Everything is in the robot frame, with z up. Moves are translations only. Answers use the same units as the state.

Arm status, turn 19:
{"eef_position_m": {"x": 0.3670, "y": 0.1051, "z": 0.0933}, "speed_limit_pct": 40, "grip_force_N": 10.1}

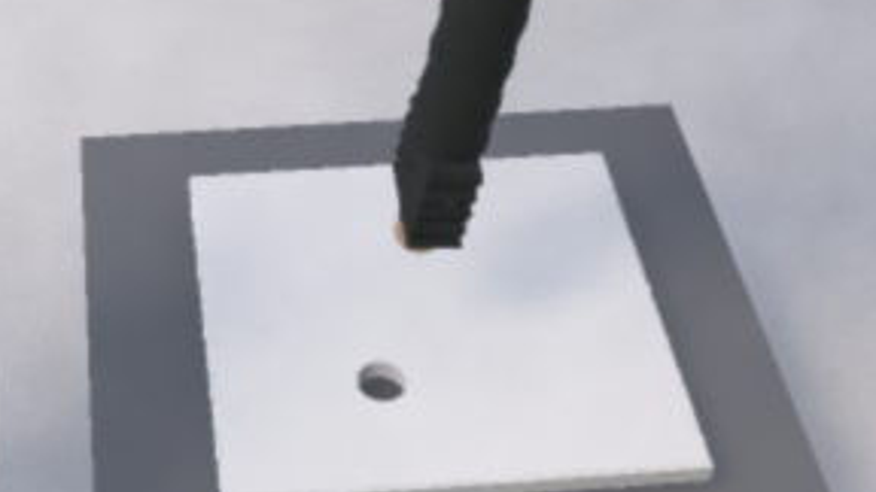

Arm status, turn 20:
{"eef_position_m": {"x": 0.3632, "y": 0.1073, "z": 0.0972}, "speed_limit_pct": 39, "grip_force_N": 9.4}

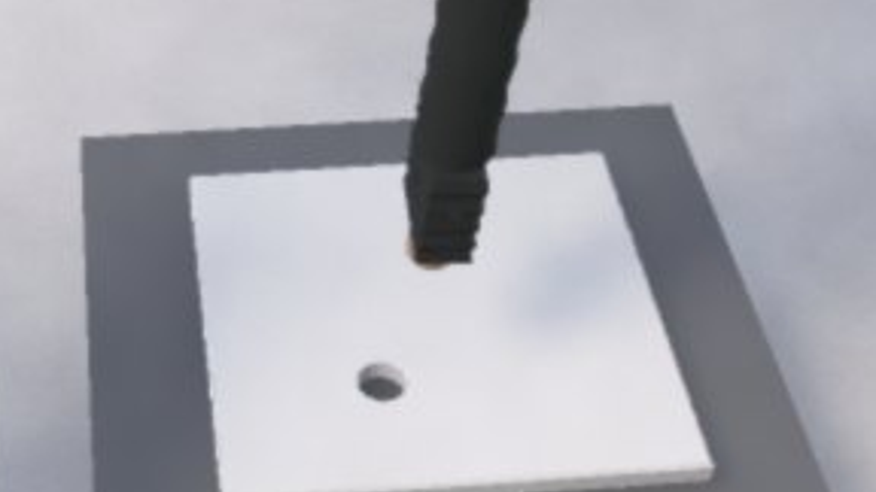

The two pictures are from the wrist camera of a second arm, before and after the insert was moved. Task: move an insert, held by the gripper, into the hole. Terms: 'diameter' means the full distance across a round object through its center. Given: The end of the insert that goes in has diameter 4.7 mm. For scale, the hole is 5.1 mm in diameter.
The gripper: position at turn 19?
{"x": 0.3670, "y": 0.1051, "z": 0.0933}

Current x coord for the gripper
0.3632 m
